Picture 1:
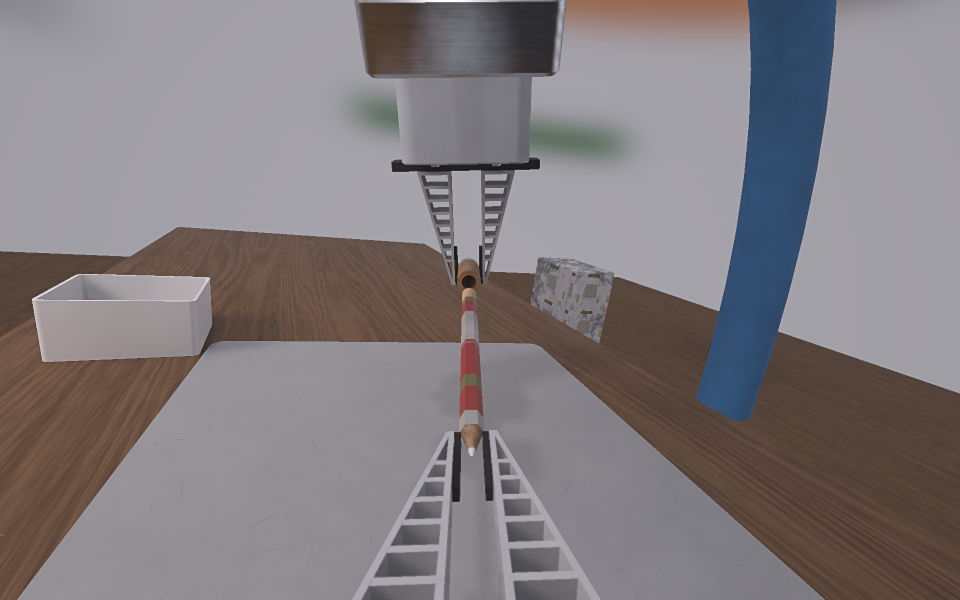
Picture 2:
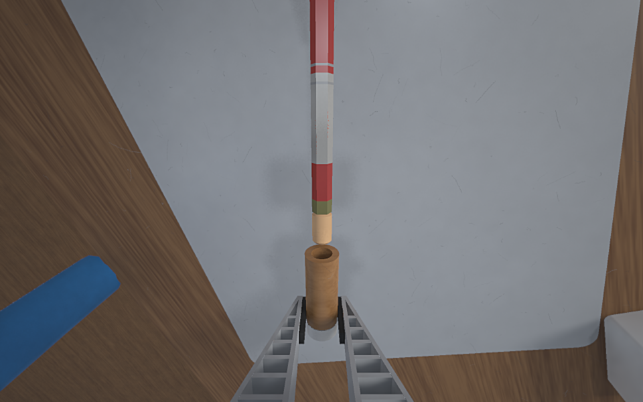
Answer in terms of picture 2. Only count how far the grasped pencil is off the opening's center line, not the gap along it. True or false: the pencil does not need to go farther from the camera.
True

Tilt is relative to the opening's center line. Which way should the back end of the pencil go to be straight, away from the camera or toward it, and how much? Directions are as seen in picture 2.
Toward the camera, 6 degrees.
